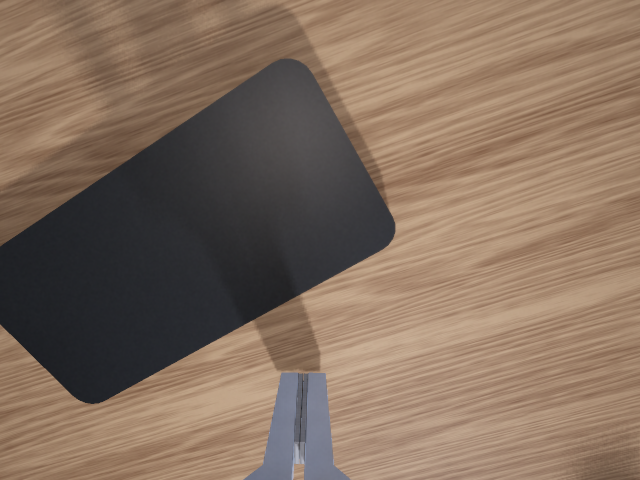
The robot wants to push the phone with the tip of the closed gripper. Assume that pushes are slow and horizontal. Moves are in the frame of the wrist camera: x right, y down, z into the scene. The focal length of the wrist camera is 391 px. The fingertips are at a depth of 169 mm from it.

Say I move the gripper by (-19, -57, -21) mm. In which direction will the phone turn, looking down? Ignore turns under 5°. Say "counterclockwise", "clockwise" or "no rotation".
counterclockwise

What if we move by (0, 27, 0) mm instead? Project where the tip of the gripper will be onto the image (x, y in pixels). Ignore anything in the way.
(303, 445)

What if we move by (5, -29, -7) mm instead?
(316, 318)
